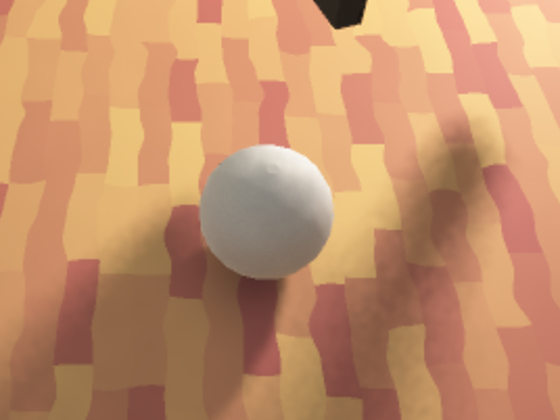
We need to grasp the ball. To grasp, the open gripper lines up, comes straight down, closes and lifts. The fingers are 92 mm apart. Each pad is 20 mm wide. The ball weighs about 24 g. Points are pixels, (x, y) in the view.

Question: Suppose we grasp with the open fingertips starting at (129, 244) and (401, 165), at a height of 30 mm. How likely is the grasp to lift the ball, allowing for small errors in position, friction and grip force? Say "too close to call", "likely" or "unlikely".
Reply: too close to call
